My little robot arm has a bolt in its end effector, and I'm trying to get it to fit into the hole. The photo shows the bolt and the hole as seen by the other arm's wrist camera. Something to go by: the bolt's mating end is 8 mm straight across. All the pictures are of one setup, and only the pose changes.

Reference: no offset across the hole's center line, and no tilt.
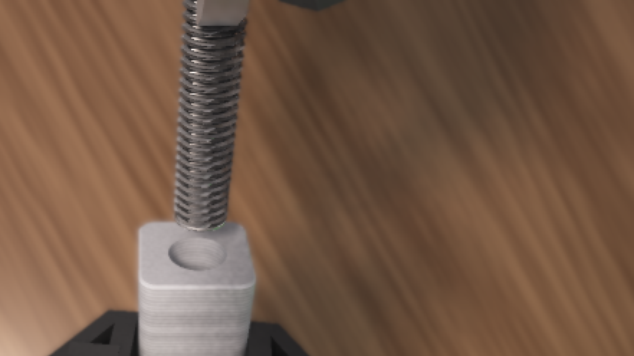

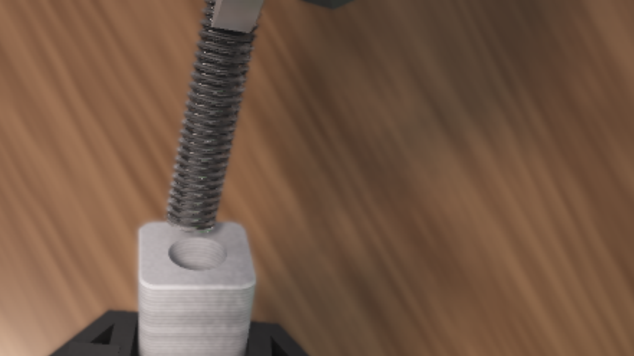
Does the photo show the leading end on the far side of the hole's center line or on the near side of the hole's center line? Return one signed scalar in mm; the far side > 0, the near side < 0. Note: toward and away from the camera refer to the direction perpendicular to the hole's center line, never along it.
+3
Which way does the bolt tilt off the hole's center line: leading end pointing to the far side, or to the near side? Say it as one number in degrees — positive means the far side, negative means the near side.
-8.5
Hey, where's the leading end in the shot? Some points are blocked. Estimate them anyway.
[189, 222]
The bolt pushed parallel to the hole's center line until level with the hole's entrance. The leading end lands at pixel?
[188, 240]
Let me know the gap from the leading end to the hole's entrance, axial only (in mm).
3

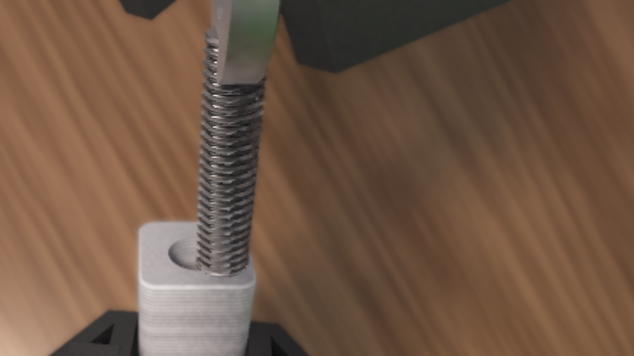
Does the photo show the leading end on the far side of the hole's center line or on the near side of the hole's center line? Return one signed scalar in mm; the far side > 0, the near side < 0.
-3
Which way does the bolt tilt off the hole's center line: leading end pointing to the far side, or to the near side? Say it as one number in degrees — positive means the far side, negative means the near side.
-1.5
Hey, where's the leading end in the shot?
[221, 263]
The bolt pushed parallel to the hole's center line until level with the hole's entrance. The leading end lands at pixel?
[221, 265]
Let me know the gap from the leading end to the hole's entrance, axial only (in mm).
0

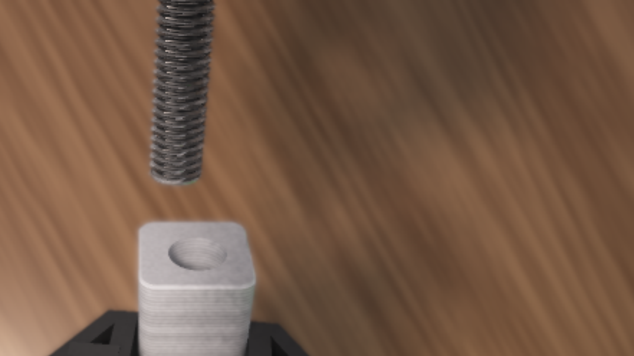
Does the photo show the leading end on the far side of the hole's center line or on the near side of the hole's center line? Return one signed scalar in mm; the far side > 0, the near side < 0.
+6
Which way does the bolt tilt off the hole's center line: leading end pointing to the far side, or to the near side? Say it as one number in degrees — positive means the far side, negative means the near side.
-5.2
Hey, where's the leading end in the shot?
[175, 175]
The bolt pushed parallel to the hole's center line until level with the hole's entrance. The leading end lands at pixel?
[172, 231]
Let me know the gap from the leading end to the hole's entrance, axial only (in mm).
10

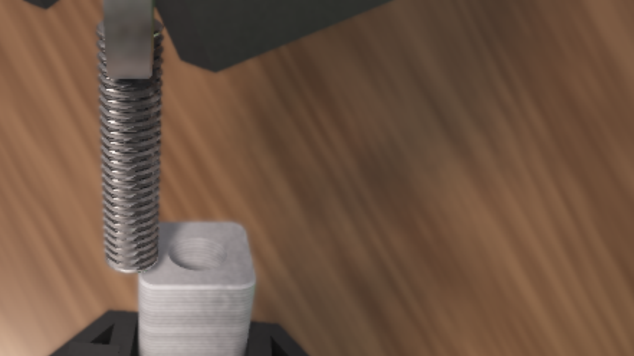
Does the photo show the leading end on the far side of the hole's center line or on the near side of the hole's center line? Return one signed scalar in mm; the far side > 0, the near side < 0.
-4
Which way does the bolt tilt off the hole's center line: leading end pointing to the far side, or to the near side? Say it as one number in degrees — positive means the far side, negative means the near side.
0.0
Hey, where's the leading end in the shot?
[131, 259]
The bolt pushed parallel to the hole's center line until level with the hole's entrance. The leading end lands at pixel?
[131, 268]
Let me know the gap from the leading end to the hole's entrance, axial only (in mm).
2

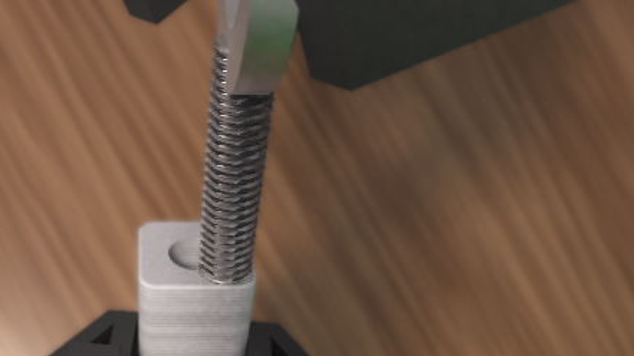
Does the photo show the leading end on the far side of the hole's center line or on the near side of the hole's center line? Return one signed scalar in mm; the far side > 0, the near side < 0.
-4
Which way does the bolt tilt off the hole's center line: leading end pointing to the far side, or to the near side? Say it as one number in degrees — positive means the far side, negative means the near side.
+0.3
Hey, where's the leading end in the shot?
[224, 270]
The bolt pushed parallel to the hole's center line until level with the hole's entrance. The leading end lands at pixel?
[224, 271]
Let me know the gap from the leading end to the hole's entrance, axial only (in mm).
0
